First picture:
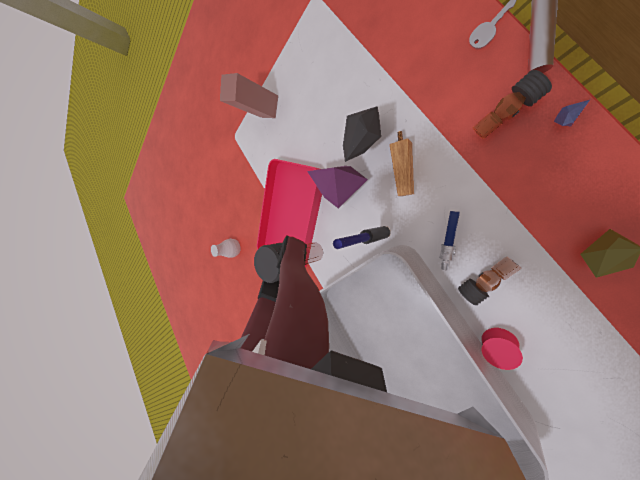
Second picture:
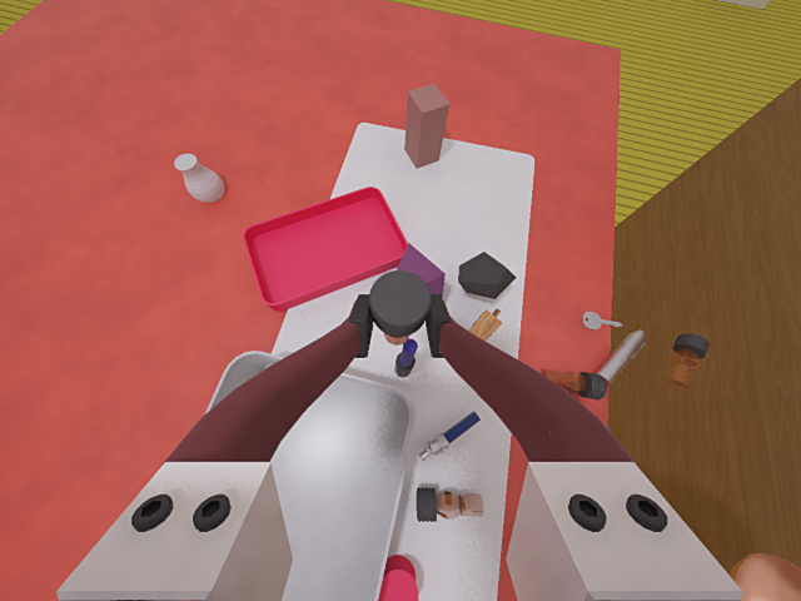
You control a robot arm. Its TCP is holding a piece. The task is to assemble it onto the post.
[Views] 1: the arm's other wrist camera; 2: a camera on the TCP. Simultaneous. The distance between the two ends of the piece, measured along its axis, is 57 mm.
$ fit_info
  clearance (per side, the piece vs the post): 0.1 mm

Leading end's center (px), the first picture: (315, 251)
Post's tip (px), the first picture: (337, 244)
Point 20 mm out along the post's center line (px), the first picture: (325, 247)
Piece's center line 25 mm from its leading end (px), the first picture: (296, 256)
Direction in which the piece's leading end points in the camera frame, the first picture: [0.57, -0.11, 0.82]
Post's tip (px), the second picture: (410, 345)
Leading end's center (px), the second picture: (396, 331)
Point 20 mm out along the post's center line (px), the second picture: (412, 339)
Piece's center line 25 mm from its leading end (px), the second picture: (398, 319)
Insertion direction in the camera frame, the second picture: [-0.03, 0.34, 0.94]
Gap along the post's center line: 21 mm
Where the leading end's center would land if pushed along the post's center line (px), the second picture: (396, 339)
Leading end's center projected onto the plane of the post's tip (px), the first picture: (328, 248)
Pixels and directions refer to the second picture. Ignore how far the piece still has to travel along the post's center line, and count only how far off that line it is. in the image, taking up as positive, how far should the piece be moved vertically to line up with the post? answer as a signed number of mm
-4 mm
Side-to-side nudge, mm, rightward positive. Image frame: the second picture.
9 mm
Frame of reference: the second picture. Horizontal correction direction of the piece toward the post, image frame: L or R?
R
